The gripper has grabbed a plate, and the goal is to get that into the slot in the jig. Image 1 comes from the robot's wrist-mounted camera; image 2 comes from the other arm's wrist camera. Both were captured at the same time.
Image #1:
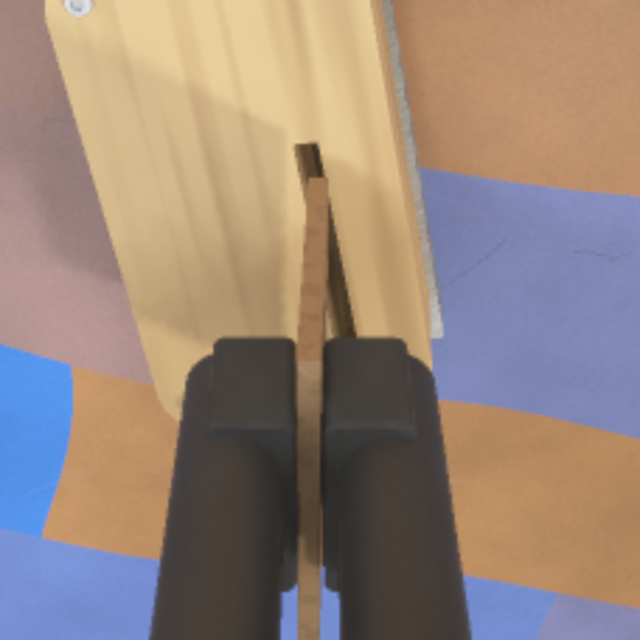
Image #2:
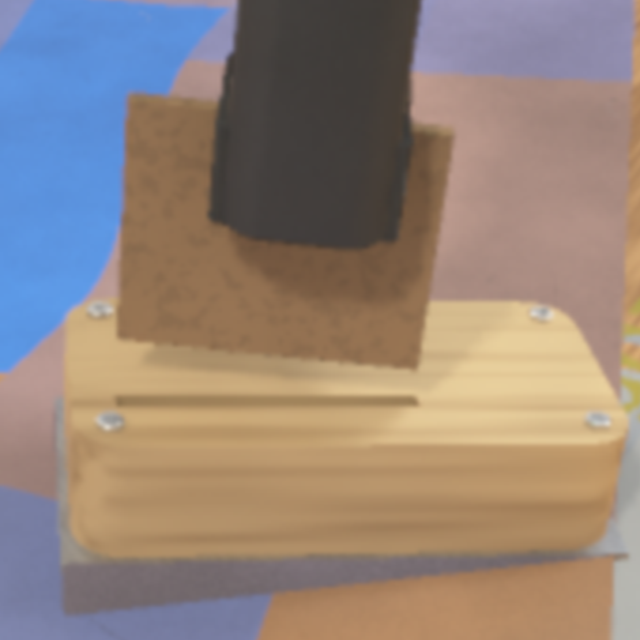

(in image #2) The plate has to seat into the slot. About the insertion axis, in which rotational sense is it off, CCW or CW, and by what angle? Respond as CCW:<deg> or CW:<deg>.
CW:9.9
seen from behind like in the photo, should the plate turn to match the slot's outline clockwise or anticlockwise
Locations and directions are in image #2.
anticlockwise
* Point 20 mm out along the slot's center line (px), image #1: [323, 362]
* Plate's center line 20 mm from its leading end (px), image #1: [313, 405]
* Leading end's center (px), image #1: [318, 307]
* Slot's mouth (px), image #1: [331, 271]
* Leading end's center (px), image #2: [268, 351]
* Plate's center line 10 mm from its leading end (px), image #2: [274, 291]
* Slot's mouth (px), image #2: [269, 400]
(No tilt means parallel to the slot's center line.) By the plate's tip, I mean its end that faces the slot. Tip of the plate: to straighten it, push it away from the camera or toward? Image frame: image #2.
Toward
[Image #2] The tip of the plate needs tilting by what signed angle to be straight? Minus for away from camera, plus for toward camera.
+2.0°
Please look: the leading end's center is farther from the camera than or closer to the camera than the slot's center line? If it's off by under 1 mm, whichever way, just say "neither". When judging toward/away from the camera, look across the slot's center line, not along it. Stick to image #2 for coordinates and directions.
Farther
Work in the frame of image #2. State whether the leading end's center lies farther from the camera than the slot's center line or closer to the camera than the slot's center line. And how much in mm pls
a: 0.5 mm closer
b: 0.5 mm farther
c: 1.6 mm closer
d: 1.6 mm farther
d
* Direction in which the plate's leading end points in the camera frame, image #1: [0.05, -0.42, 0.91]
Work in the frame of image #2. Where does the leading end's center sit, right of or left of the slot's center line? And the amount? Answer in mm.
0.8 mm left
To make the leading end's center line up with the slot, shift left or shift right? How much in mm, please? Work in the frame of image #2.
0.8 mm right
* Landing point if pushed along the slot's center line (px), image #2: [264, 395]
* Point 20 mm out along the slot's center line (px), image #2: [279, 280]
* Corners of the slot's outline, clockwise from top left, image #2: [115, 394], [415, 394], [420, 407], [116, 407]
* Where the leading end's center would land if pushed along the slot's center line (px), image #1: [321, 275]
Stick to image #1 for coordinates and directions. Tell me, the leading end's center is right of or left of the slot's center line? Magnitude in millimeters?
1.5 mm left
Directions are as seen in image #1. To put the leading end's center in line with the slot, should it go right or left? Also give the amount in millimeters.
1.5 mm right
